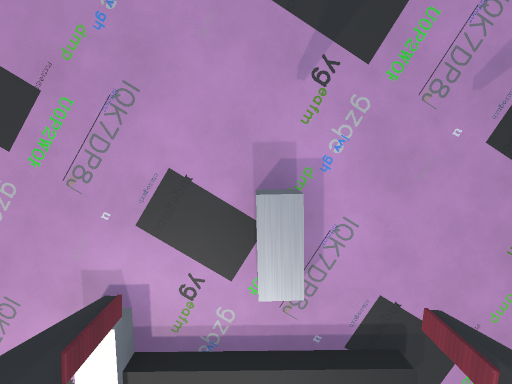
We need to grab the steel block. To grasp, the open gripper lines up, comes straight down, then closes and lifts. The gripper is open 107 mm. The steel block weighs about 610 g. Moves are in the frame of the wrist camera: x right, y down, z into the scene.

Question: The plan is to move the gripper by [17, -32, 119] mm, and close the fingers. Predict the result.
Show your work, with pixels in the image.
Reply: Open fingertips: [215, 202] and [357, 209]
Their height above the table: 12 mm
Way in: clear.
The fingers overlap it by 20 mm from their tips.
Width at the pads: 32 mm
Once gripped, the pads press on it head-on.
Weight: about 610 g
Center of mass: [278, 242], 27 mm horizontally from the middle of where it's gripped
The pads can hold that.
Answer: It's held firmly, and lifts cleanly.
